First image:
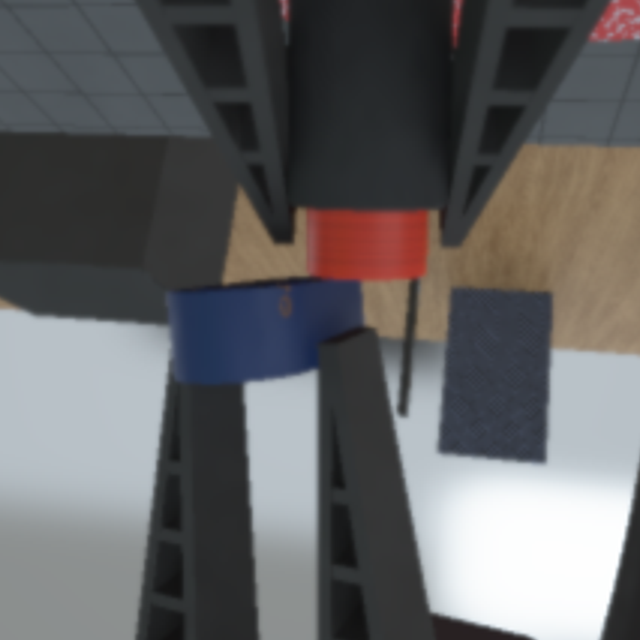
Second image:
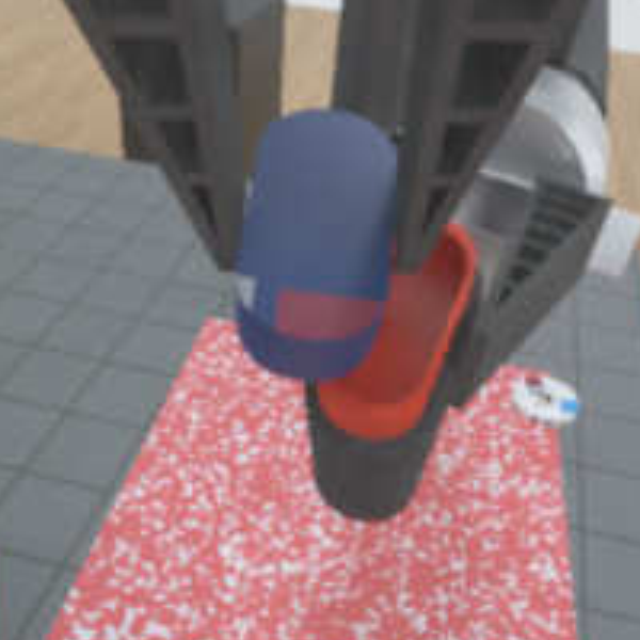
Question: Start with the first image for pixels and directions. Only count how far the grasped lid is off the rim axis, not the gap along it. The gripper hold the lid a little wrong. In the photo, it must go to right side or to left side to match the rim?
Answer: Right side
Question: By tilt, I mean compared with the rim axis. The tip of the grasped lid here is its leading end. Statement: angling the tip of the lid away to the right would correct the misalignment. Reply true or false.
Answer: true
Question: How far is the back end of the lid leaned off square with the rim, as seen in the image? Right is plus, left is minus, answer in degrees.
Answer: 4°
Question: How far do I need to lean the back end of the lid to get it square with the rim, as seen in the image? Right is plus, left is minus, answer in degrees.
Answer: -4°
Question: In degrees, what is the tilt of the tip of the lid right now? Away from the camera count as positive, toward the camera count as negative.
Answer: +7°
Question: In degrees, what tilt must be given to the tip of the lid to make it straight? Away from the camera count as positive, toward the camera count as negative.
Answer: -7°
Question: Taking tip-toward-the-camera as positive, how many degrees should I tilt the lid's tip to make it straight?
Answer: 7 degrees
